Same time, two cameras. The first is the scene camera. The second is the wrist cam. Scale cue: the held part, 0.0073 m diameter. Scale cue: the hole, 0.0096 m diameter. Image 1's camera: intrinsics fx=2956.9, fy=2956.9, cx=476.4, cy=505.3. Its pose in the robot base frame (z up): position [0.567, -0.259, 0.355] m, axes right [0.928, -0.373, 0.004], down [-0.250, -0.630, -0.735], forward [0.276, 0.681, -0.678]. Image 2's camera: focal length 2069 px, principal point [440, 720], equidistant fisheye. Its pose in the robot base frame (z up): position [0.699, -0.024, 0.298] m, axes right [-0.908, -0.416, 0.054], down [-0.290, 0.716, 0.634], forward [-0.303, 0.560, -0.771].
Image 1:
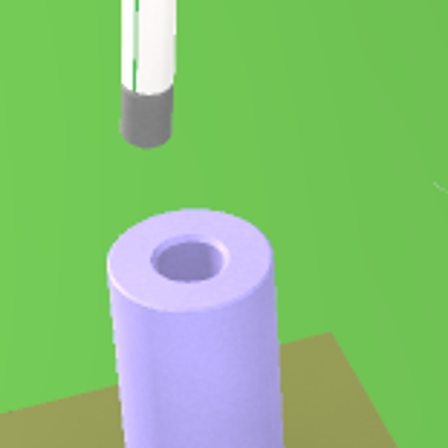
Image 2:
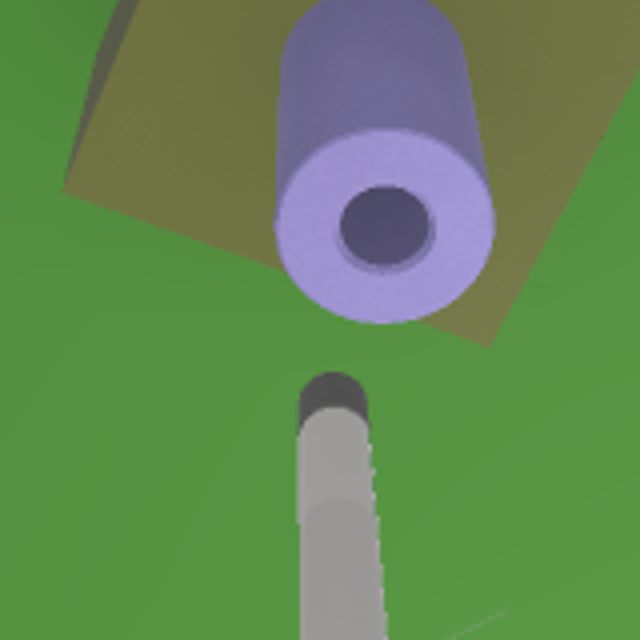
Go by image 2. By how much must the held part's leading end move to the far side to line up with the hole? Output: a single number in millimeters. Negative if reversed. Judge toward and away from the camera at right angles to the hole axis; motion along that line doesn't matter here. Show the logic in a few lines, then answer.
Image 2: leading end at [332, 400], hole at [384, 229]
Image 1: leading end at [146, 136], hole at [190, 258]
Let g be the gap along the axis, d the offset away from image 2's camera, and s the offset to the right in image 2
s ≈ -6.3 mm
In image 2 it looks 17.7 mm out along the axis: 0.44 g + 0.9 d + 0.03 s = 17.7
In image 1 it looks 17.7 mm out along the axis: 0.79 g + 0.46 d - 0.4 s = 17.7
Solving: g = 10.7 mm, d = 14.7 mm
So: -14.7
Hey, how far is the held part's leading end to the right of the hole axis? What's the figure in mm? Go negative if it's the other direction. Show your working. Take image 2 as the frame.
Leading end at [332, 400], hole at [384, 229]
Gap along the axis ≈ 10.5 mm
Pushed straight in, it lands at [331, 352]
Its miss has a component of 58.5 px left
Scale that way ≈ 9.22 px/mm
Offset = 58.5 / 9.22 = 6.3 mm
So: -6.3
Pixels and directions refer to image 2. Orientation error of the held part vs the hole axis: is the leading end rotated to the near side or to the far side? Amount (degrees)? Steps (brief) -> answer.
If it were straight, the held part would be seen about 31° from end-on
It's seen about 22° from end-on
Its rear end leans 31 - 22 = 9° to the near side, so its leading end points to the far side
So: 9° to the far side
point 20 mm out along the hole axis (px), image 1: [181, 142]
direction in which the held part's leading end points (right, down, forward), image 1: [-0.11, 0.65, 0.75]
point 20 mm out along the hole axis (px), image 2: [391, 317]
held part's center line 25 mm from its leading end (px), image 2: [337, 498]
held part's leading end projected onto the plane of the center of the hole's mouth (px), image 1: [151, 195]
